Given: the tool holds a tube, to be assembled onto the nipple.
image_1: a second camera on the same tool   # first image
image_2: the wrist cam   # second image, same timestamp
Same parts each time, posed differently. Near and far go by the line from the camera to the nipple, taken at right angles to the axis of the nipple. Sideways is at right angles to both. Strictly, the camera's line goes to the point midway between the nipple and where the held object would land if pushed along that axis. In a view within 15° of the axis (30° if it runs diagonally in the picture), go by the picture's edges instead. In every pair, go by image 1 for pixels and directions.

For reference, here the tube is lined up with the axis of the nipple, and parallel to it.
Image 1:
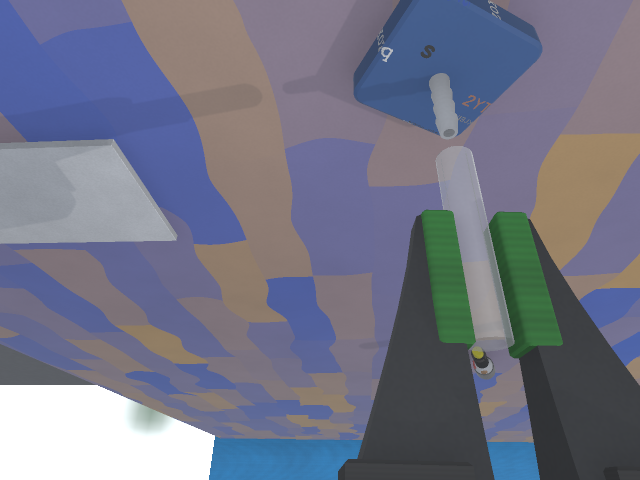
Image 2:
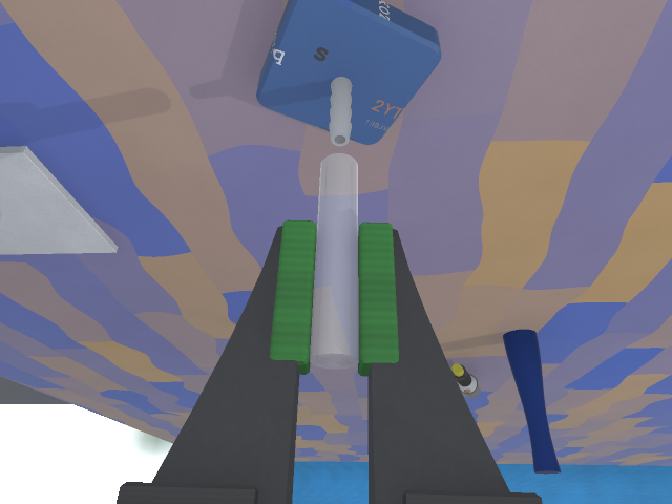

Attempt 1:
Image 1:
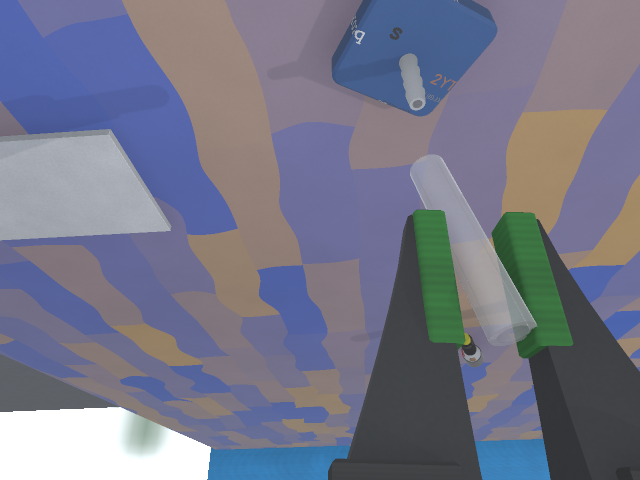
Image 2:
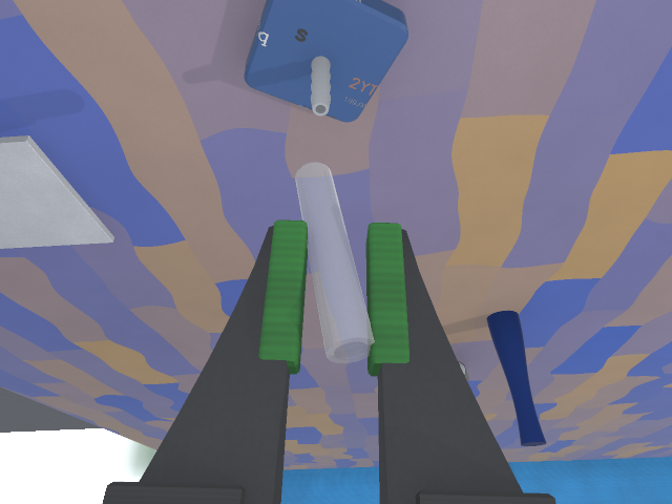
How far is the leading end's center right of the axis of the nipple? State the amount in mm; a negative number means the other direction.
-1.2
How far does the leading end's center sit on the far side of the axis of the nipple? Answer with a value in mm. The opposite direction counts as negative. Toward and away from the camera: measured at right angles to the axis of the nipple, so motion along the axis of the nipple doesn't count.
-1.4
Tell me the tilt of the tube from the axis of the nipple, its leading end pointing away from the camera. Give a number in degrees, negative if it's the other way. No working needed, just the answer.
3
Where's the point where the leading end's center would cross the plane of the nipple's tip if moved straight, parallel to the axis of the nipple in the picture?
[412, 101]
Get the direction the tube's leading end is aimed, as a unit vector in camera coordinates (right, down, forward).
[-0.17, -0.75, 0.64]

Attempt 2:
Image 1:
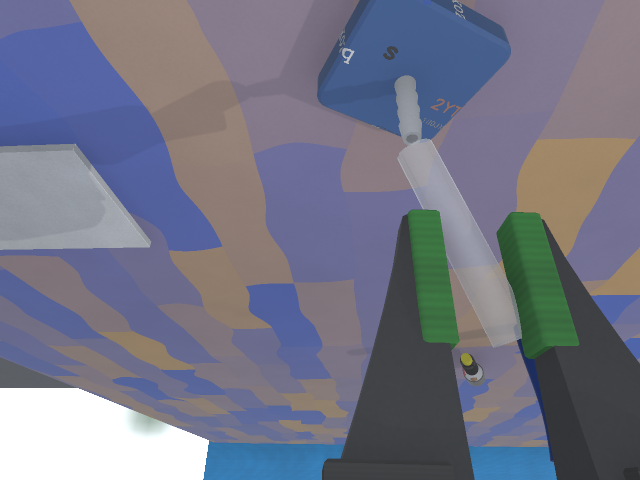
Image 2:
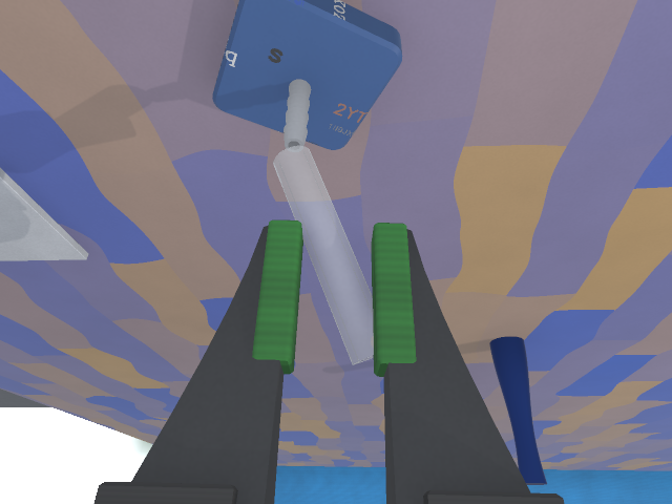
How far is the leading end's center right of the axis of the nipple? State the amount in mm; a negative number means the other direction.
0.1
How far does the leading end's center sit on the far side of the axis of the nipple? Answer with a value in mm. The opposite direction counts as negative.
-1.1
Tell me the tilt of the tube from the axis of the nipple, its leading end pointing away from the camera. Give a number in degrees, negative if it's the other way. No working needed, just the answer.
-20
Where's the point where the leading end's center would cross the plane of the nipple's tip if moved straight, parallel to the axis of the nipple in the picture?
[412, 134]
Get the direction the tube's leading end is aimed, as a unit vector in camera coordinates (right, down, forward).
[-0.37, -0.88, 0.29]

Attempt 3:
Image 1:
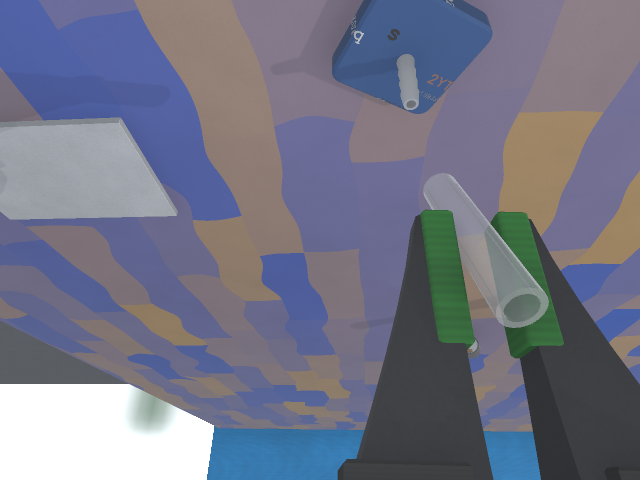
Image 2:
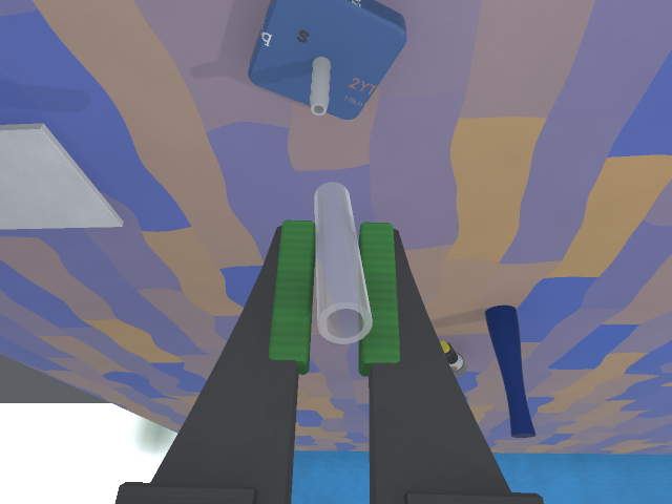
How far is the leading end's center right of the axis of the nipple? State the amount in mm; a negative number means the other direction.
4.1
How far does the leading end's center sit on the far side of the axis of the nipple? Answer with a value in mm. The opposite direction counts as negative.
1.7
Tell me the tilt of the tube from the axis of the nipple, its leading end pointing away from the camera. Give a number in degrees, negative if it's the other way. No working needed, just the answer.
24
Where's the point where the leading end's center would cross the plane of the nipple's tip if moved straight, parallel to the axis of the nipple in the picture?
[426, 105]
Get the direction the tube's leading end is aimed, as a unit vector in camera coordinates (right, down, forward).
[-0.05, -0.53, 0.85]
